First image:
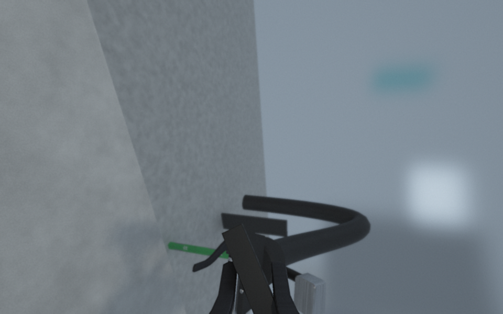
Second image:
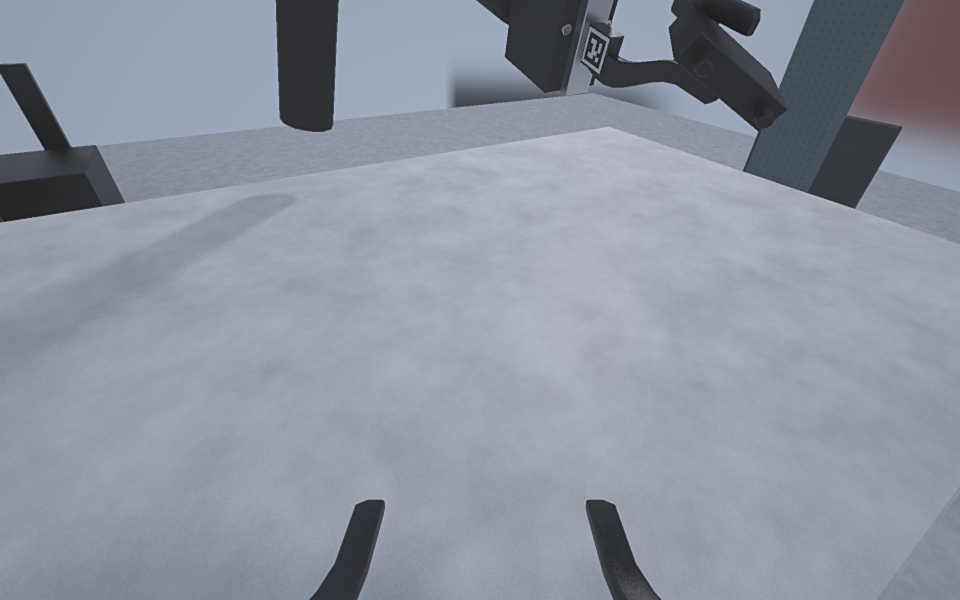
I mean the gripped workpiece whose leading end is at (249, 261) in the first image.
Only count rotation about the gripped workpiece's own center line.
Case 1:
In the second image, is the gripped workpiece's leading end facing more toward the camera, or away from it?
toward
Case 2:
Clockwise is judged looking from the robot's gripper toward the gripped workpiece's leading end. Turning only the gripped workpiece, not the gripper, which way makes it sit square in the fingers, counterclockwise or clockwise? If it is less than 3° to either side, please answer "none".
clockwise
